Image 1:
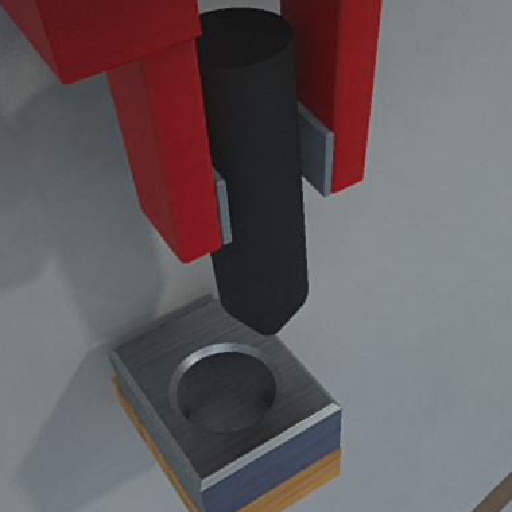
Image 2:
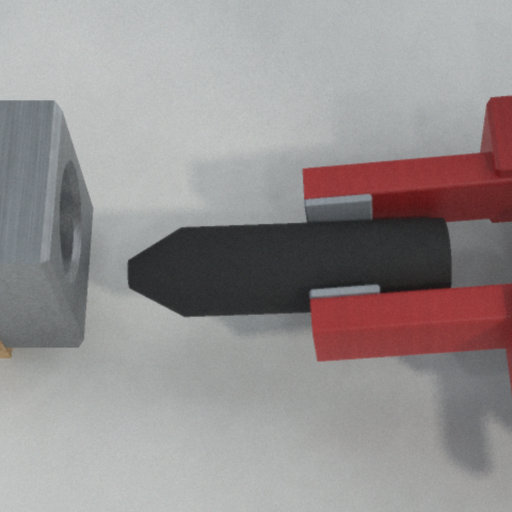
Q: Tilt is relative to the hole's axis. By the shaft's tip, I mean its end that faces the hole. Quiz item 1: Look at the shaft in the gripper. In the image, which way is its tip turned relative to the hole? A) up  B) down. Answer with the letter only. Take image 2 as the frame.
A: B

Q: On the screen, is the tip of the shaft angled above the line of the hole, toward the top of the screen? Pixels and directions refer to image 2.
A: No

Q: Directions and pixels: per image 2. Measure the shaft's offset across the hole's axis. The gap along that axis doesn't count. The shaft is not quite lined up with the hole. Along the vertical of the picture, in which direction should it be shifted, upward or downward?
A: Upward

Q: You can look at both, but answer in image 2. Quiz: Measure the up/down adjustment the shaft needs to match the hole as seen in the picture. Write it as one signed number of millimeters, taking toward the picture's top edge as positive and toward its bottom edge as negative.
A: +12 mm

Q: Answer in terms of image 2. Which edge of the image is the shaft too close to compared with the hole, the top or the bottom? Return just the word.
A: bottom

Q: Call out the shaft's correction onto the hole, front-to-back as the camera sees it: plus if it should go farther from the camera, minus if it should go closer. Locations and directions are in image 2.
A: +6 mm
